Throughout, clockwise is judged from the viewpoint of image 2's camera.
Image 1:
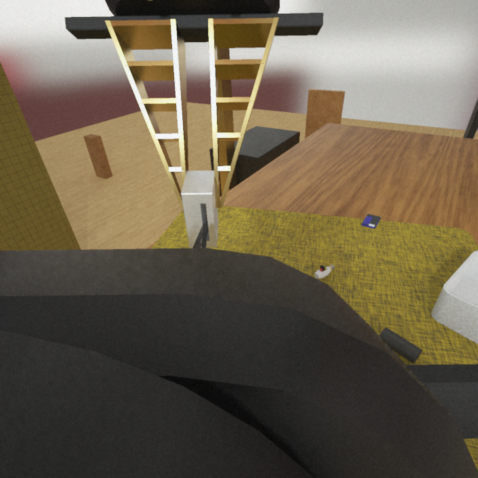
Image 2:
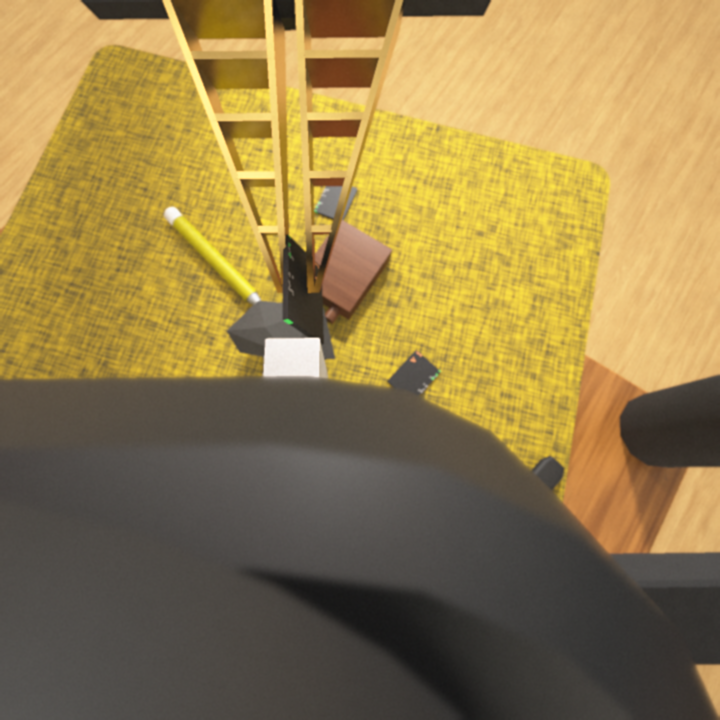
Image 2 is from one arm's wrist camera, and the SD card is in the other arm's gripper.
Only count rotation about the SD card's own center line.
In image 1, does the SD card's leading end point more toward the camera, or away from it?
Away

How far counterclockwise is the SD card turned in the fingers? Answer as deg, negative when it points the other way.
24
